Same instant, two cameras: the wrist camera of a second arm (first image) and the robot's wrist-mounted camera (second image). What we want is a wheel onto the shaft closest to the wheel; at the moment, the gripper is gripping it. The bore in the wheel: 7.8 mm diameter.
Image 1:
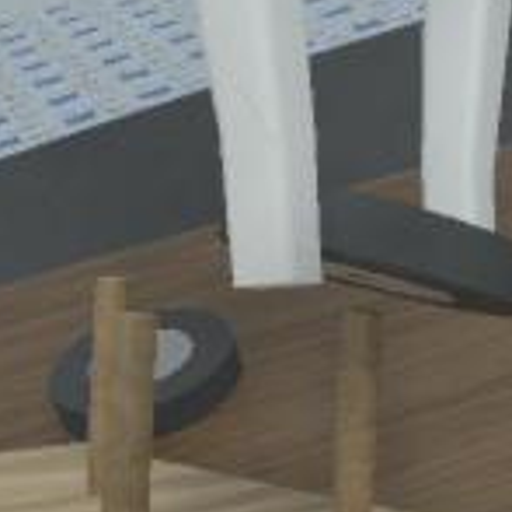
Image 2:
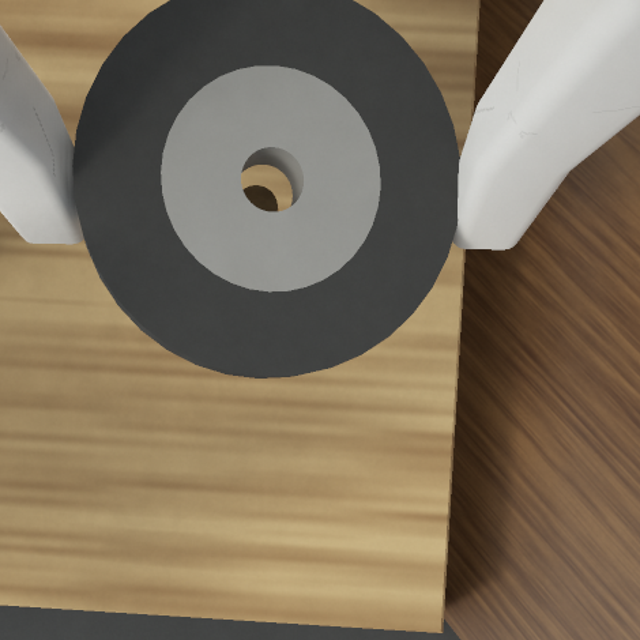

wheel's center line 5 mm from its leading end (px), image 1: (377, 246)
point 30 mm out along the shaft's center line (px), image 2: (239, 128)
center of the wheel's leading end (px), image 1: (369, 279)
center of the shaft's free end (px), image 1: (364, 311)
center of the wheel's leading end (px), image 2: (263, 194)
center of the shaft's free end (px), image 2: (255, 207)
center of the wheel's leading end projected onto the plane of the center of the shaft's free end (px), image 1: (367, 311)
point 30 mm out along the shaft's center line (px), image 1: (382, 111)

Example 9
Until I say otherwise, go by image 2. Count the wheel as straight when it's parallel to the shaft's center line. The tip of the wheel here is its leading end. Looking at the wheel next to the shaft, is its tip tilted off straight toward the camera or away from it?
Its tip is tilted off away from the camera.
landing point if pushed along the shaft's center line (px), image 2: (265, 205)

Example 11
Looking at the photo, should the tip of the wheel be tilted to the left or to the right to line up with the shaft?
To the right.

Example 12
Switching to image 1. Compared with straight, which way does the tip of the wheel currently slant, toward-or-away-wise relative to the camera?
Toward the camera

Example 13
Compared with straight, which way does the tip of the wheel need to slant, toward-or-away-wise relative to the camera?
Away from the camera
